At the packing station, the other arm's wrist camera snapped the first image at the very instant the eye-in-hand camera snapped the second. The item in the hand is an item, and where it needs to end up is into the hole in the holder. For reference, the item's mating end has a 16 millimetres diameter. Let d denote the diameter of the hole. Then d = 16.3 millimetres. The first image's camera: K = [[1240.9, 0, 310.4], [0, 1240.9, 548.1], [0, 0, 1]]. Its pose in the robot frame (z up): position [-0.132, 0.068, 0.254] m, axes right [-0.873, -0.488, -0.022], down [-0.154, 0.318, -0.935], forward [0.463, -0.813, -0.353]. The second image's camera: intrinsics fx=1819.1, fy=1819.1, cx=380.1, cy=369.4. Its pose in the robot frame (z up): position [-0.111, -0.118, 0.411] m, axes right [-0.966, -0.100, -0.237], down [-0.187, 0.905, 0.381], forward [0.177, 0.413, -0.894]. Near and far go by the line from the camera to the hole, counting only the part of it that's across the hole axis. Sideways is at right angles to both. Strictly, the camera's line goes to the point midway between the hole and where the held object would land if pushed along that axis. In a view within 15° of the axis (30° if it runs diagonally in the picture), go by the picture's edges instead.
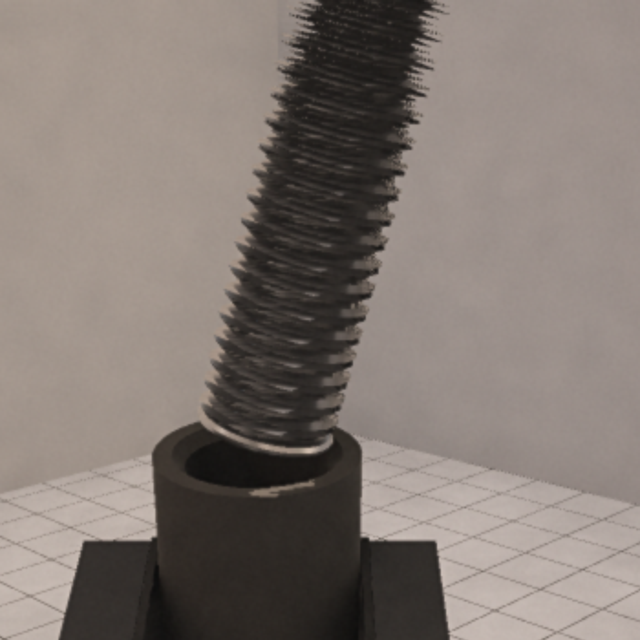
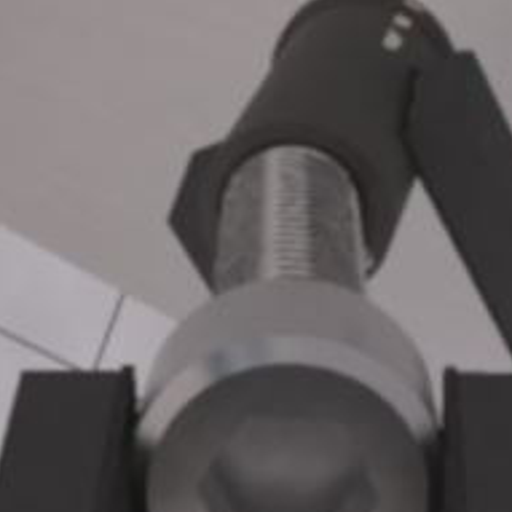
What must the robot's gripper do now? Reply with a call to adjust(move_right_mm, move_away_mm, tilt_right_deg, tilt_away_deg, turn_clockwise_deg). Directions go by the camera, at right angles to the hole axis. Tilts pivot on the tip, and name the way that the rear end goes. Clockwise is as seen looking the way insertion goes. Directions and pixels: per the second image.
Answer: adjust(0.7, 1.5, -7, 12, 0)
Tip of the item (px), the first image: (263, 431)
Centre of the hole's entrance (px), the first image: (257, 452)
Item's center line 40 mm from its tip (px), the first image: (356, 60)
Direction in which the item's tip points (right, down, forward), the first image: [-0.25, 0.87, 0.42]
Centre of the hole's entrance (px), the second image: (294, 216)
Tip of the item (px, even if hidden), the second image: (291, 209)
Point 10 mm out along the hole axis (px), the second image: (276, 252)
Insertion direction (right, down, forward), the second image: [0.17, -0.48, 0.86]
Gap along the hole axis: 2 mm
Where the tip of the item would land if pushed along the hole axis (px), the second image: (294, 203)
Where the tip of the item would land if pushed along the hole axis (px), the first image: (264, 446)
